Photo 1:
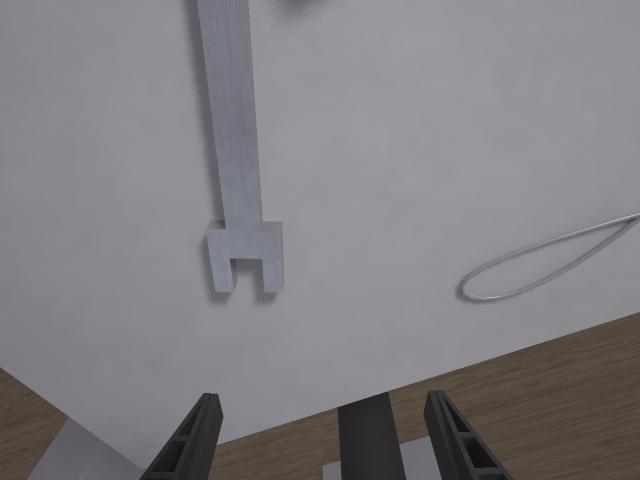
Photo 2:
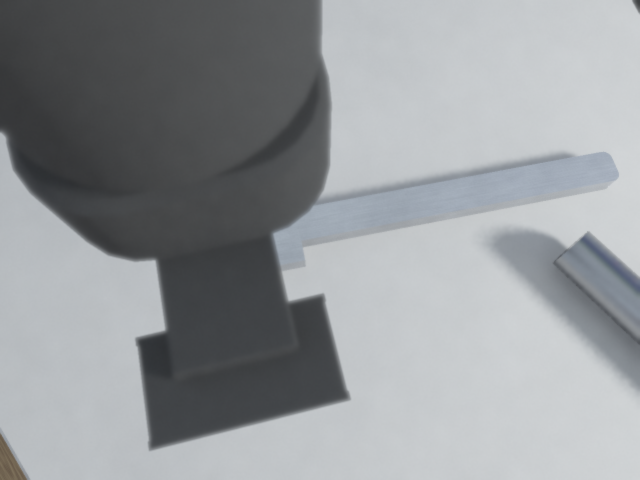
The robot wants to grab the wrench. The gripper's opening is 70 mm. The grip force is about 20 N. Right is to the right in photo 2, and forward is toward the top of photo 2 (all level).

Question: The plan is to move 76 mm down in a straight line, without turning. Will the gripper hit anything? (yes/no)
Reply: no
